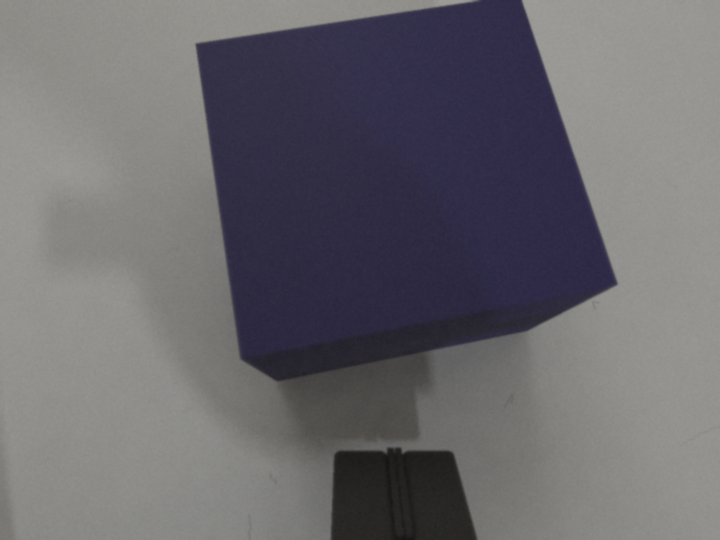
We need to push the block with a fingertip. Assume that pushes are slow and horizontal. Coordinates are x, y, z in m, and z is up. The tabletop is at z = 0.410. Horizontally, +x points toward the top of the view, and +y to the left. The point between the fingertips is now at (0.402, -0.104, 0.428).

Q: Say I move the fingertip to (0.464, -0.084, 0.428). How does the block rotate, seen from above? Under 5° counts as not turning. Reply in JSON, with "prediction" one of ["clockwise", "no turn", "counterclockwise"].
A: {"prediction": "clockwise"}

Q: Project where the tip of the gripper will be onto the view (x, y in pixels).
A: (309, 213)

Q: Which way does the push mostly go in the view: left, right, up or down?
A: up

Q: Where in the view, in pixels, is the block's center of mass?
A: (385, 208)

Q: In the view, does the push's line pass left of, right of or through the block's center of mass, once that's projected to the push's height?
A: Left of it

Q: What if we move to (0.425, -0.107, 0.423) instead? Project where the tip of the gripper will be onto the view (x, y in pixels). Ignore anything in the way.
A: (401, 378)
